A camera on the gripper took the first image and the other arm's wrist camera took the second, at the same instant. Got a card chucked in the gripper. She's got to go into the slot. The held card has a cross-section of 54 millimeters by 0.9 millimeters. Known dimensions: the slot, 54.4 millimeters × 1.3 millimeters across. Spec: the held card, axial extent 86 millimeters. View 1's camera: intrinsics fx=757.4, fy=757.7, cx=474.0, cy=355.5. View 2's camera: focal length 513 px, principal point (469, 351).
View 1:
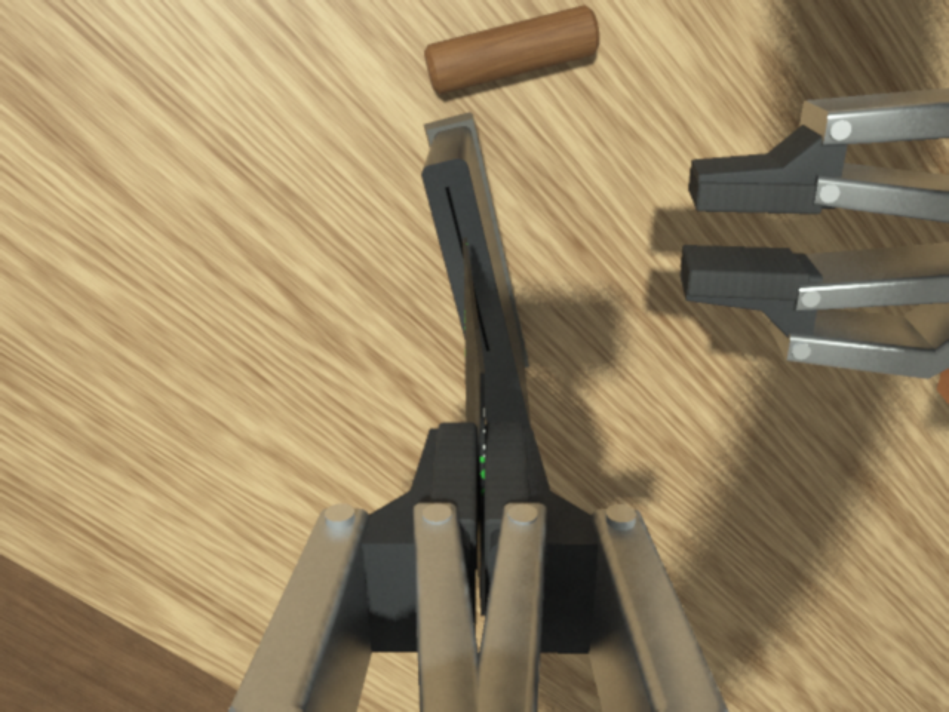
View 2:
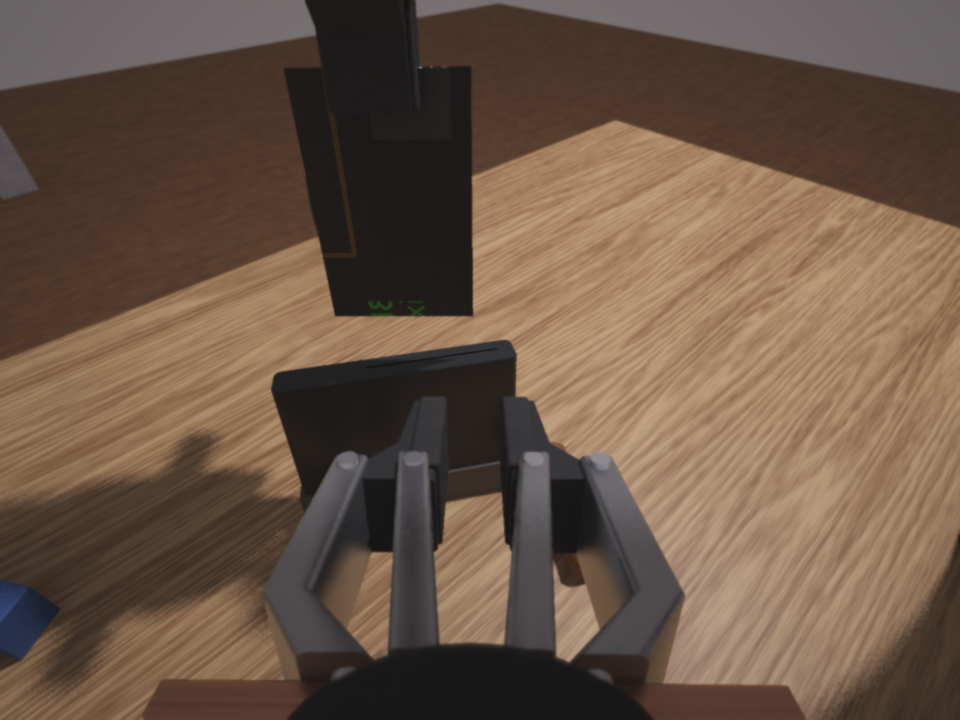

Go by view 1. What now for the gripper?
Tilt the card's tail end 3.3° to the left, pivoting on its tip. Roll it 13.0° anticlockwise, as seen from its tail end. Move the card 10 mm toward the viewer. Then slide it straight in.
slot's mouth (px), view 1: (468, 273)
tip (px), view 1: (466, 328)
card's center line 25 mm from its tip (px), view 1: (469, 365)
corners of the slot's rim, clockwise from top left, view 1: (445, 190), (449, 189), (489, 347), (485, 348)
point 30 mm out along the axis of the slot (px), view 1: (466, 310)
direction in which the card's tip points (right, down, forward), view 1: [-0.05, -0.41, 0.91]
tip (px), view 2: (404, 316)
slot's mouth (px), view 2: (432, 358)
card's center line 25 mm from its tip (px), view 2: (397, 258)
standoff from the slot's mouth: 20 mm
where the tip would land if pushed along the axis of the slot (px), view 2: (409, 357)
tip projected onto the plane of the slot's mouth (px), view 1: (467, 303)
